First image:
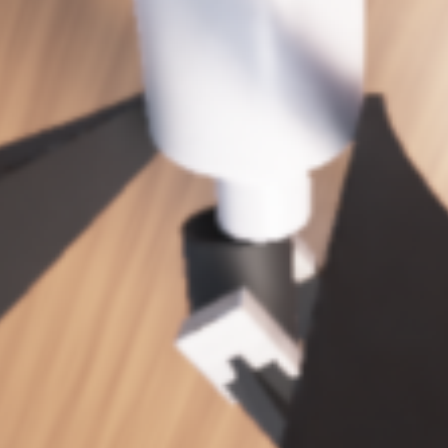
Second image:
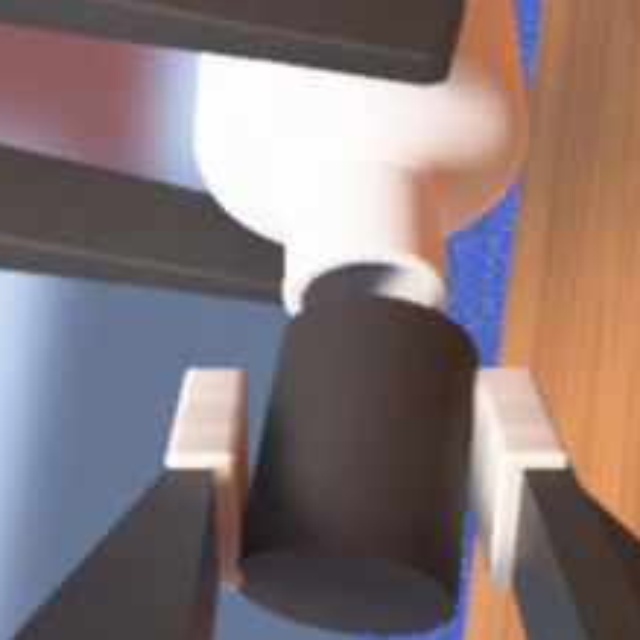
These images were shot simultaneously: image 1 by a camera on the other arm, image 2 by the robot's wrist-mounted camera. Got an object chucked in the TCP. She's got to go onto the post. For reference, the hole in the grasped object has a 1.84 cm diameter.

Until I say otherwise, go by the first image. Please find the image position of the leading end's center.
(236, 221)
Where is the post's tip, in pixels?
(264, 214)
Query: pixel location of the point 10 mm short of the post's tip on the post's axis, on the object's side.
(266, 257)
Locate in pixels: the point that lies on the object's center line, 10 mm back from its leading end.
(240, 268)
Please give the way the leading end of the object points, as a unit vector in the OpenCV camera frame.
[-0.02, -0.96, -0.27]
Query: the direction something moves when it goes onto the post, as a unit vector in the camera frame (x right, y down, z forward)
[0.01, -0.91, -0.42]
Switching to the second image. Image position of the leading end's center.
(379, 352)
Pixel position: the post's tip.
(366, 300)
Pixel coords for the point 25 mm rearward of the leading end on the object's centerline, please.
(347, 566)
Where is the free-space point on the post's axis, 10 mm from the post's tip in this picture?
(369, 383)
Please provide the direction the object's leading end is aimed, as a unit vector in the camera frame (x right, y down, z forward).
[0.16, -0.83, 0.53]
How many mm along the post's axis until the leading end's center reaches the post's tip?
2.9 mm
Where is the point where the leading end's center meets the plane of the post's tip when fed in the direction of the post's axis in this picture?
(378, 330)
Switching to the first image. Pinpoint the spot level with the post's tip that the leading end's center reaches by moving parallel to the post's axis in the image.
(235, 209)
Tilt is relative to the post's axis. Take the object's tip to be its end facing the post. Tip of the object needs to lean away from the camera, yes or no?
No
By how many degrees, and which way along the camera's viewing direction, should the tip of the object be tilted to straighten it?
9° toward the camera
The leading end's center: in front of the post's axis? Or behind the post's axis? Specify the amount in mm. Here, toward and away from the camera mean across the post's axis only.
behind, 2.7 mm
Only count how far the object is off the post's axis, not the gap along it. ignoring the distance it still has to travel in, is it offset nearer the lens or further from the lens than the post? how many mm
further from the lens, 2.7 mm
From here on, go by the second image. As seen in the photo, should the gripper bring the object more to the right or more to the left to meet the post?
It should bring it more to the left.
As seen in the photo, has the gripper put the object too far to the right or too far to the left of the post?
It has put it too far to the right.
